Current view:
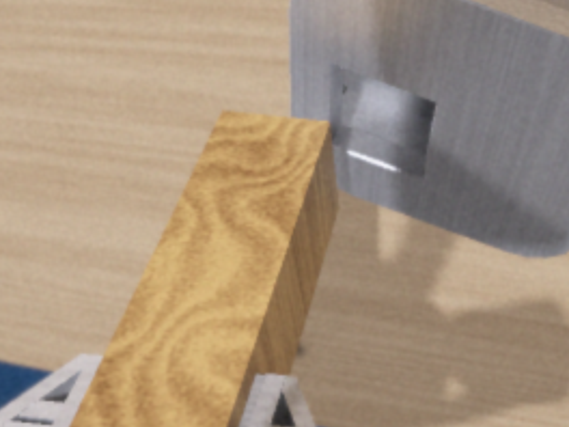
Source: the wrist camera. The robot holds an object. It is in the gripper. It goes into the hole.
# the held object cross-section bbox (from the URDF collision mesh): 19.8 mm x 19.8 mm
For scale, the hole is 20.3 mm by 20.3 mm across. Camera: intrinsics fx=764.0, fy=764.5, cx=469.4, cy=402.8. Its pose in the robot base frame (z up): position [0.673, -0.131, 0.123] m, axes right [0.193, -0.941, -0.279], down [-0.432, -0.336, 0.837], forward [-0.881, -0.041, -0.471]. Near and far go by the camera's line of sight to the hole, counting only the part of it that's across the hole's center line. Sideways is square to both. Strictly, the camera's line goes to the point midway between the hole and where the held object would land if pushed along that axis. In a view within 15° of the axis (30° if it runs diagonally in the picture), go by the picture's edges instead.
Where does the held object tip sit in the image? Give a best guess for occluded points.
(284,159)
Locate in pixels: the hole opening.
(379,125)
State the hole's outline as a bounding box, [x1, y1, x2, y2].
[329, 65, 435, 178]
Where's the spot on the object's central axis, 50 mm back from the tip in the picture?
(208,360)
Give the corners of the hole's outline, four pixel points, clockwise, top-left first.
(333,65), (435,104), (421,178), (329,145)
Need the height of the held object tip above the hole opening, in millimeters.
14 mm
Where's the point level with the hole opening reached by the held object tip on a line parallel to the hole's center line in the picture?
(311,111)
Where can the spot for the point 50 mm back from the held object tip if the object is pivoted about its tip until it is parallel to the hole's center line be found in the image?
(163,370)
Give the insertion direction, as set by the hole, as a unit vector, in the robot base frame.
[0.00, 0.00, -1.00]
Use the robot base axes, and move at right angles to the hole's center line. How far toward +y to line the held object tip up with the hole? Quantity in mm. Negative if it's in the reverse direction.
-14
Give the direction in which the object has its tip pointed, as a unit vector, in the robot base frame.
[-0.14, 0.16, -0.98]
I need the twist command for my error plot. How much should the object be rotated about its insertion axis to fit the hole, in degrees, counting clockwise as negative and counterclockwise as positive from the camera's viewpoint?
-10°
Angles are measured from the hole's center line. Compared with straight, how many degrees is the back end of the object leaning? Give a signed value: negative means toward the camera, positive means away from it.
-11°
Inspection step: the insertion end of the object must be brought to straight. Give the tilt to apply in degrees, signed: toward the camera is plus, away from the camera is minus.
11°
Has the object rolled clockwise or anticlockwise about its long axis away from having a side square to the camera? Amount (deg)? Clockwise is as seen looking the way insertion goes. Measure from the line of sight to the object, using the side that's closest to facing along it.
anticlockwise, 24°
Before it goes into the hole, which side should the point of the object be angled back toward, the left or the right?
It should be angled back toward the right.
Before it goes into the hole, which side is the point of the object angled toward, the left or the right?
It's angled toward the left.
